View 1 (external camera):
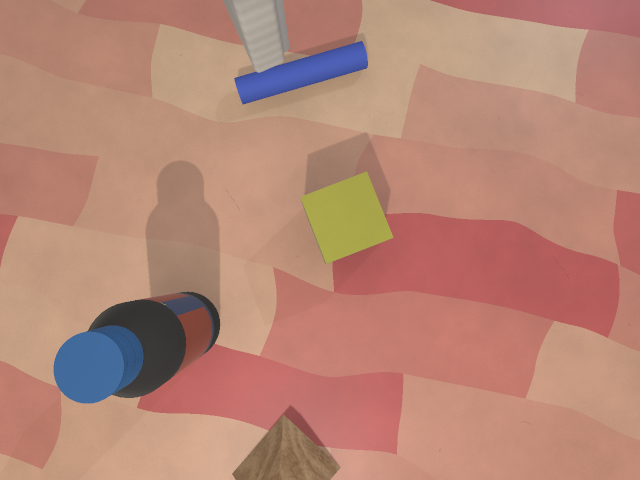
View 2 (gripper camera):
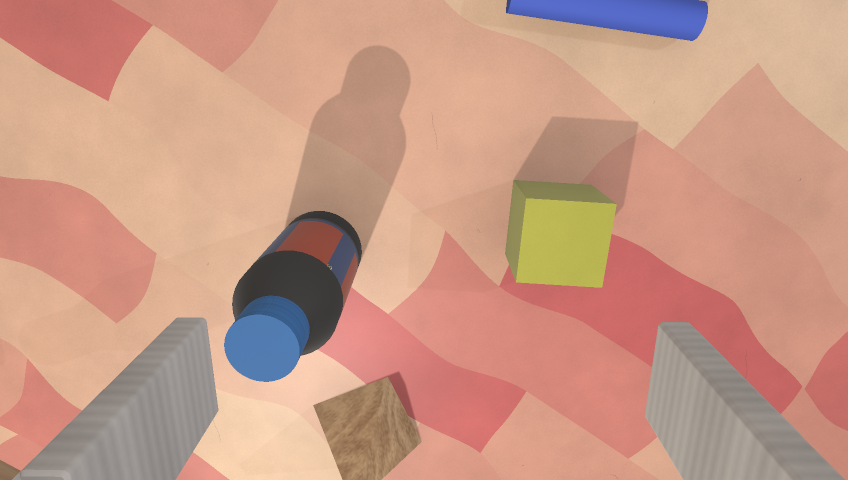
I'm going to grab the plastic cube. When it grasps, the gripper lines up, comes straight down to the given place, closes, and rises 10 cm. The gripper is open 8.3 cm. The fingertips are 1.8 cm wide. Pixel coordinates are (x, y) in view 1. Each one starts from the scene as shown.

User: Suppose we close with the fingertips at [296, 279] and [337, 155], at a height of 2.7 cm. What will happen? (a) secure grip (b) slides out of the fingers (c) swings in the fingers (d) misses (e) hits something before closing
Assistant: b

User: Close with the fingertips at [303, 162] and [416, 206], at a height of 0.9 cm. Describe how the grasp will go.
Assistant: It slips out as the fingers close.

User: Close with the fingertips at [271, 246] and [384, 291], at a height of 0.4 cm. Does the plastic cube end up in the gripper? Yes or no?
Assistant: No

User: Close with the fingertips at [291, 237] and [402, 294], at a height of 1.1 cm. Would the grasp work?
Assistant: No

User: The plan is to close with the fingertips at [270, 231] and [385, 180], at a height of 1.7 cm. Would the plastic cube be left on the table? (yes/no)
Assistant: no

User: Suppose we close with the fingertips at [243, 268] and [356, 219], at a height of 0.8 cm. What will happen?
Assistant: A finger hits the plastic cube on the way in.

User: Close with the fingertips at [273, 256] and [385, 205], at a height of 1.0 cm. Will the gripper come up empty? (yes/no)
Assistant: no

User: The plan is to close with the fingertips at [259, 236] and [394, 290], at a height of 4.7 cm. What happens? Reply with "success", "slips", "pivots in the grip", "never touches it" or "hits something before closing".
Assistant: never touches it
